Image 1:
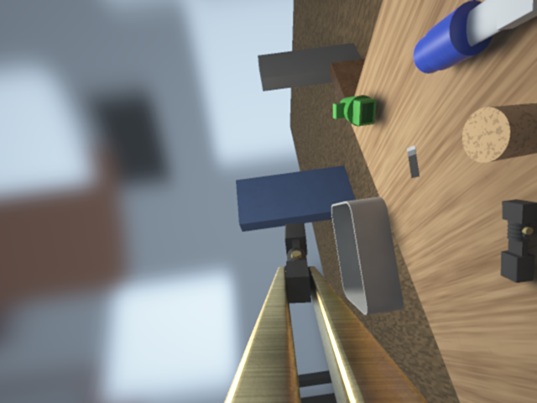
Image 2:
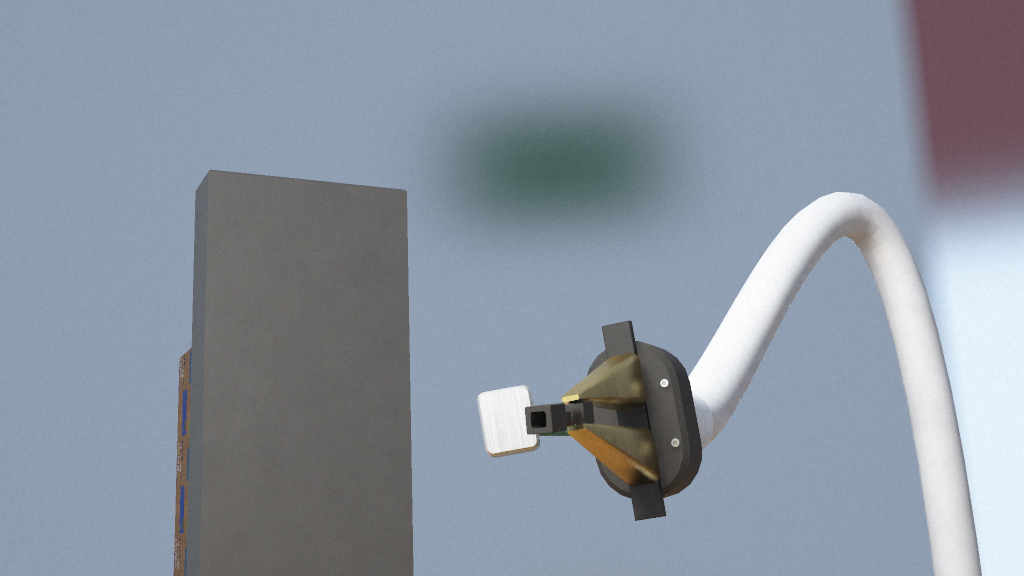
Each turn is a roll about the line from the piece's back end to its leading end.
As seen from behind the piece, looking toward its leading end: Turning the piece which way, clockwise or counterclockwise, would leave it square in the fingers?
Clockwise

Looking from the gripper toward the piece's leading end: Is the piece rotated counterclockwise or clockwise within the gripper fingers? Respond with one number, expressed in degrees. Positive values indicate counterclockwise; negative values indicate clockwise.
6

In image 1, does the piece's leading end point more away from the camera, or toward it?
Away

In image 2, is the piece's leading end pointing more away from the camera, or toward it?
Toward

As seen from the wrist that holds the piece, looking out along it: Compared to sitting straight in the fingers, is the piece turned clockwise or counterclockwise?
Counterclockwise
